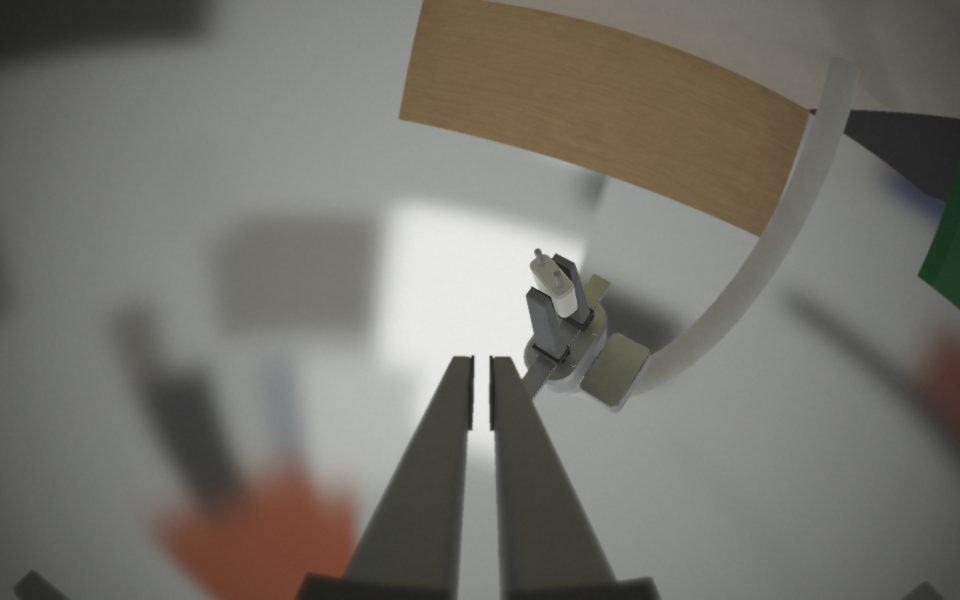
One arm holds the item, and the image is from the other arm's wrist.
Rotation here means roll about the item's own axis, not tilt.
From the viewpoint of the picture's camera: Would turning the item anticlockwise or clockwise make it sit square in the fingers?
anticlockwise
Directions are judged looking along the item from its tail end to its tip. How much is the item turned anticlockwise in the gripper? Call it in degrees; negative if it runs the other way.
21
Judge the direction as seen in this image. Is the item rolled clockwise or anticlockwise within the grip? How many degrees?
21° clockwise
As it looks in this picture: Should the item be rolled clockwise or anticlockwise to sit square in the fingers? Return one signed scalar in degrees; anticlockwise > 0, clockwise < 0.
21
